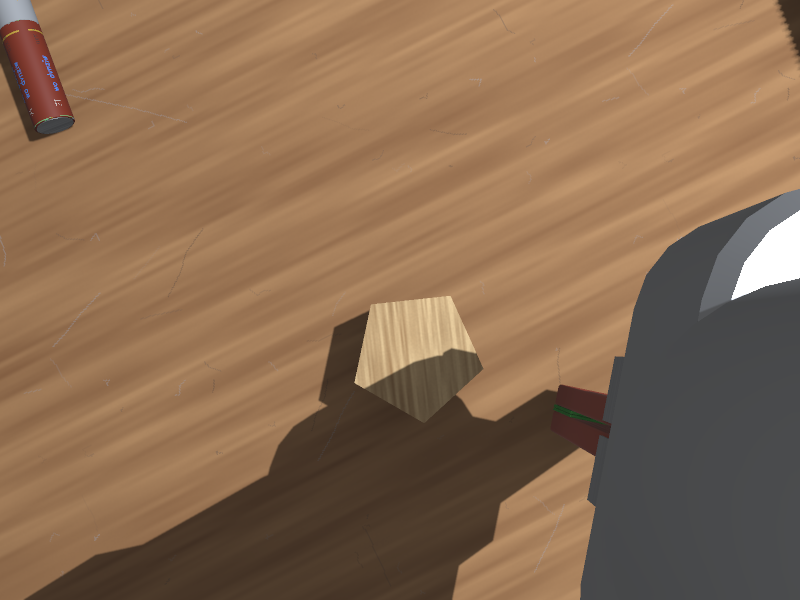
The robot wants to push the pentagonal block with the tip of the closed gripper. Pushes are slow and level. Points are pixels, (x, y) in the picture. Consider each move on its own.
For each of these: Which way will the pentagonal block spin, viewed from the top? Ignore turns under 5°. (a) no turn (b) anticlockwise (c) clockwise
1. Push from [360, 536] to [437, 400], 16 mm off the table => b
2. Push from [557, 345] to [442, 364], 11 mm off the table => c
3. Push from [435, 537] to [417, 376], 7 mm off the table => a
